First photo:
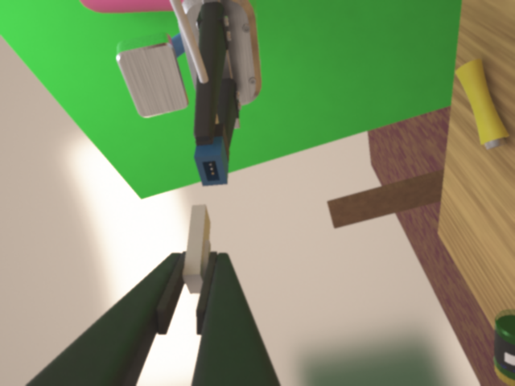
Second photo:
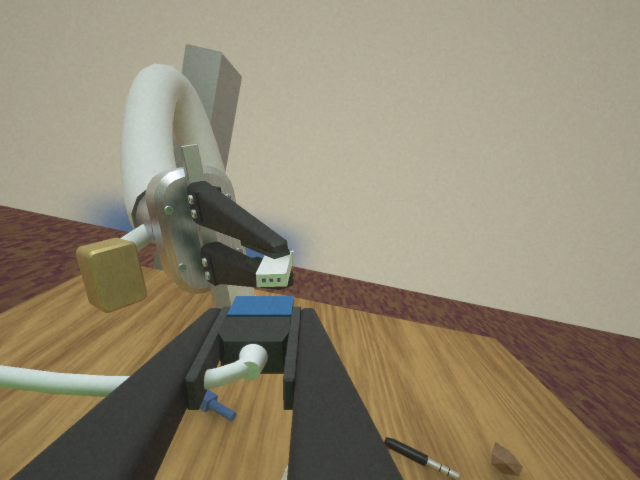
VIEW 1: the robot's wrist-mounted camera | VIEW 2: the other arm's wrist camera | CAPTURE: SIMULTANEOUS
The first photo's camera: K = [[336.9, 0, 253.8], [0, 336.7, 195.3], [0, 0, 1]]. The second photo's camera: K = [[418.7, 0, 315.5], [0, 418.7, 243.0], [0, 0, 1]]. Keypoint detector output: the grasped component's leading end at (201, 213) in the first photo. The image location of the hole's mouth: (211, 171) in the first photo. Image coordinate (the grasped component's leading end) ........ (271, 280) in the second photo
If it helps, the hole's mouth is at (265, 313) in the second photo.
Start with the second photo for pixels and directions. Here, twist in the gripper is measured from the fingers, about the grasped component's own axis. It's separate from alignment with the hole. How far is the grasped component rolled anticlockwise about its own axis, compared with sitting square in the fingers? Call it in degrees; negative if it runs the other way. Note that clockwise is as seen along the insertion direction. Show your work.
Across its tip, its midline runs from (256, 280) to (286, 279)
Square in the fingers, that would run from (256, 282) to (286, 278)
So it's rolled about 6° anticlockwise
Final answer: 6

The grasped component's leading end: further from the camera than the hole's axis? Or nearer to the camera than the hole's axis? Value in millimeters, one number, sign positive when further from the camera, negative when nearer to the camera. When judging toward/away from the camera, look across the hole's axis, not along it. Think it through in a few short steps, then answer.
The second photo: tip at (271, 280), hole at (265, 313)
The first photo: tip at (201, 213), hole at (211, 171)
Let g be the gap along the axis, d the offset away from the second photo's camera, and s the offset to the right in the second photo
s ≈ -1.1 mm
In the second photo it looks 11.4 mm out along the axis: 0.43 g - 0.9 d - 0.01 s = 11.4
In the first photo it looks 15.9 mm out along the axis: 0.67 g - 0.4 d + 0.62 s = 15.9
Solving: g = 24.1 mm, d = -1.2 mm
Final answer: -1.2

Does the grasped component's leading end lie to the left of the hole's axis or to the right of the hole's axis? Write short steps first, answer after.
Tip at (271, 280), hole at (265, 313)
Gap along the axis ≈ 24.0 mm
Pushed straight in, it lands at (262, 308)
Its miss has a component of 3.9 px to the left
Scale that way ≈ 3.46 px/mm
Offset = 3.9 / 3.46 = 1.1 mm
Final answer: left

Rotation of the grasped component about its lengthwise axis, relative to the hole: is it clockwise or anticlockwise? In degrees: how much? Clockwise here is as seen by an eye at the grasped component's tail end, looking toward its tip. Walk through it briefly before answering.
Across its tip, its midline runs from (256, 280) to (286, 279)
Matched to the hole, that would run from (256, 280) to (286, 280)
So it's rolled about 2° clockwise
Final answer: clockwise, 2 deg
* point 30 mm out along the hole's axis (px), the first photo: (204, 227)
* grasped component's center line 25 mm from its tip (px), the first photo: (195, 273)
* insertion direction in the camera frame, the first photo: [-0.01, -0.72, 0.70]
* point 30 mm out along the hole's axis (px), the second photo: (275, 278)
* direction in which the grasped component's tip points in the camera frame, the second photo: [-0.01, 0.24, -0.97]
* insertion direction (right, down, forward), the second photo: [0.00, 0.26, -0.97]
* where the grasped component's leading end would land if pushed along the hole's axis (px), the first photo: (207, 170)
